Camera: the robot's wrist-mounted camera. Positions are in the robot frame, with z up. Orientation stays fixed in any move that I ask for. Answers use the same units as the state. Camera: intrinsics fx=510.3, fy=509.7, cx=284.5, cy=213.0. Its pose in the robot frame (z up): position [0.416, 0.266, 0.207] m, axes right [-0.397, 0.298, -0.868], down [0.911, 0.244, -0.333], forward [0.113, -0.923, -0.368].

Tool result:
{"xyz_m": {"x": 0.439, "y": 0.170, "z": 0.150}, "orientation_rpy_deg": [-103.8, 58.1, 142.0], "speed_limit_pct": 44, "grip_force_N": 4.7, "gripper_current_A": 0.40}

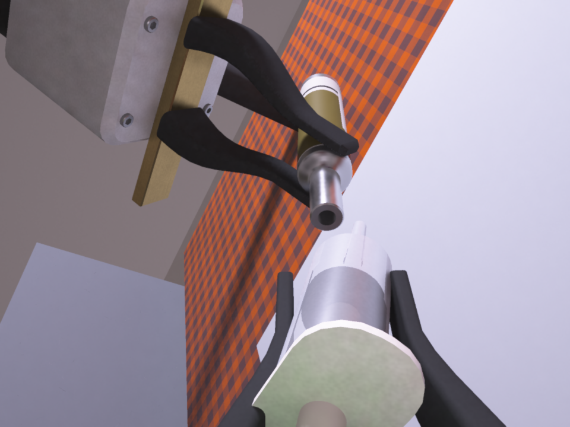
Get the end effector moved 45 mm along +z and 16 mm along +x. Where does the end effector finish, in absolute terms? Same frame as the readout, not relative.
{"x": 0.455, "y": 0.170, "z": 0.195}
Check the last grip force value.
4.7 N
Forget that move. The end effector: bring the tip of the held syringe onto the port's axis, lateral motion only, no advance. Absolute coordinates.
{"x": 0.442, "y": 0.167, "z": 0.157}
